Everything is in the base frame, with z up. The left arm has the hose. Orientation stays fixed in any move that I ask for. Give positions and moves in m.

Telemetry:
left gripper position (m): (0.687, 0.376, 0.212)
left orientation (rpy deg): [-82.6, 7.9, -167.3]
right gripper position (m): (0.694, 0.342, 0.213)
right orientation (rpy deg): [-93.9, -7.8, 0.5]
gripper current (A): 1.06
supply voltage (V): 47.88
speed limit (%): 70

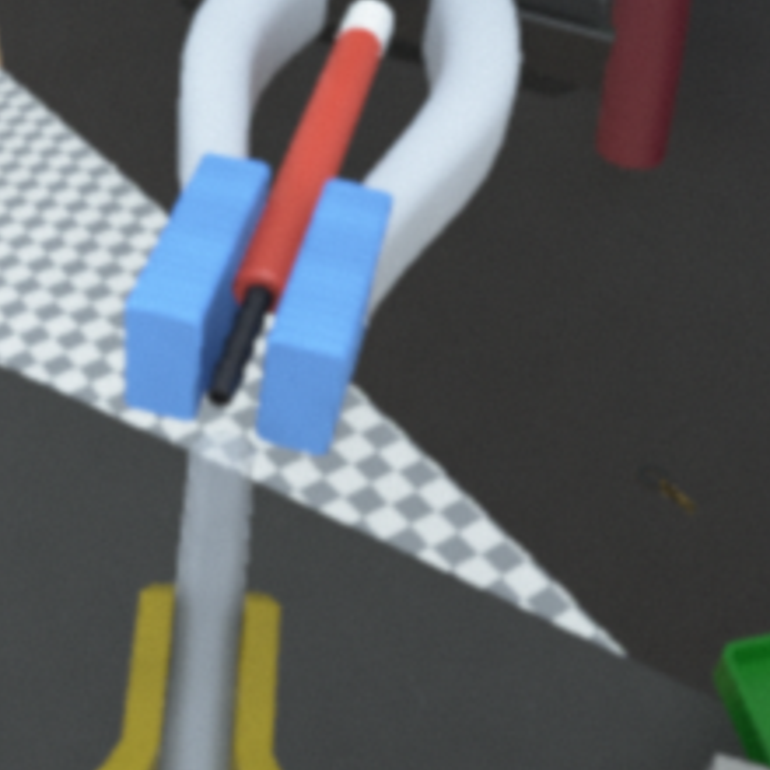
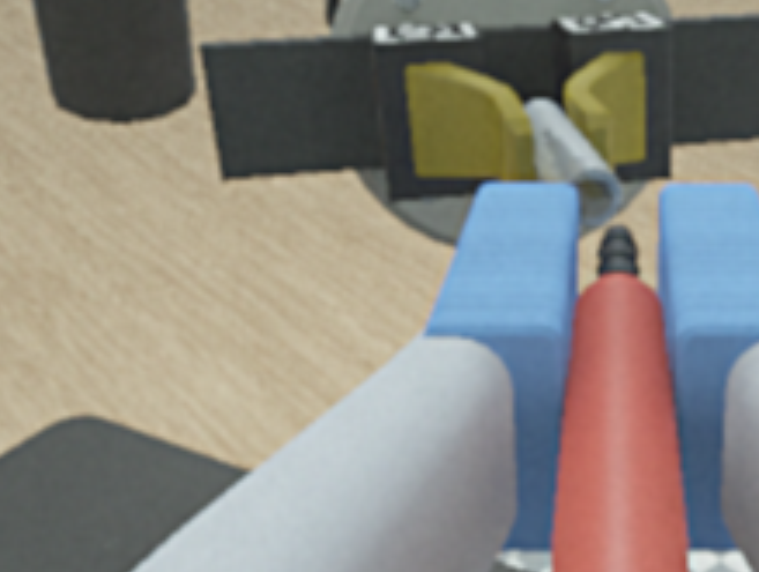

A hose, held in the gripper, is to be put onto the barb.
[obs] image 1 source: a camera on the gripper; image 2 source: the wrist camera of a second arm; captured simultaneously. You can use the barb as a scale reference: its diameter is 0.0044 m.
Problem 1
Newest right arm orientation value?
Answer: [-93.9, -7.8, 0.5]
